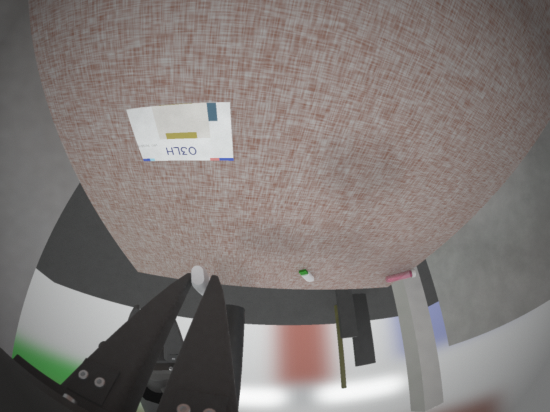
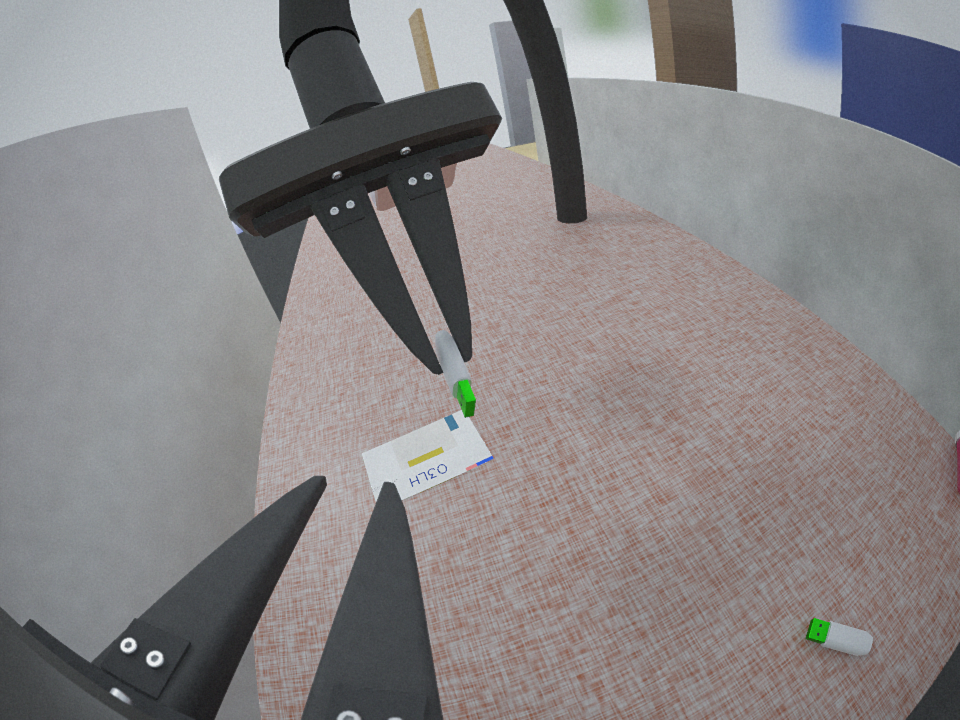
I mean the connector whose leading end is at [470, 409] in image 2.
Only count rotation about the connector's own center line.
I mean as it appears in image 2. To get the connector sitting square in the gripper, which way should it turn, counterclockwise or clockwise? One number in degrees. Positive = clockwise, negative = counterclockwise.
-13
